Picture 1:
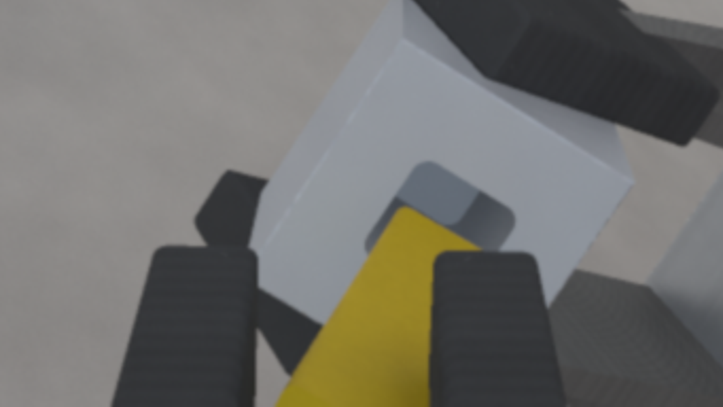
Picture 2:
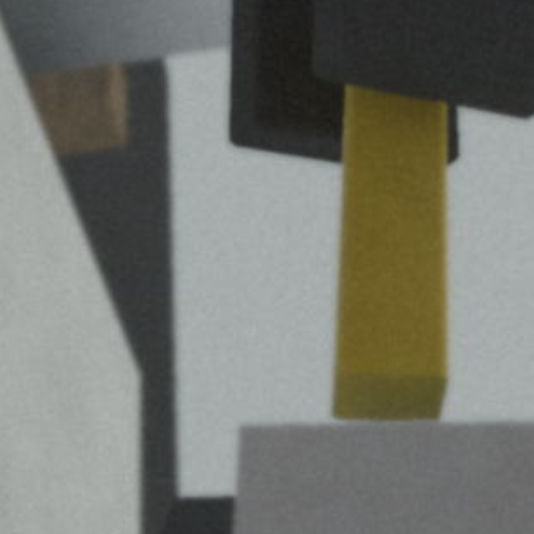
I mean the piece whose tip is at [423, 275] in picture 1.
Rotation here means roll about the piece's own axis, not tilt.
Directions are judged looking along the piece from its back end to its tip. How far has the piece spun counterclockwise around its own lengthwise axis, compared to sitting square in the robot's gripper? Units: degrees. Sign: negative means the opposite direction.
-26.2

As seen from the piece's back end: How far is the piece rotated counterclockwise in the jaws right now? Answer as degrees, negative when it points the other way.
-26.2

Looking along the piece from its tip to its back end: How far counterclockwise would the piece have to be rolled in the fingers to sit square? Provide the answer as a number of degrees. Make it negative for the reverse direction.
-26.2

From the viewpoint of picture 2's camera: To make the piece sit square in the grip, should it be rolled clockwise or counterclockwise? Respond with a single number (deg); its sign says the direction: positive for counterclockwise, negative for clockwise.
-26.2
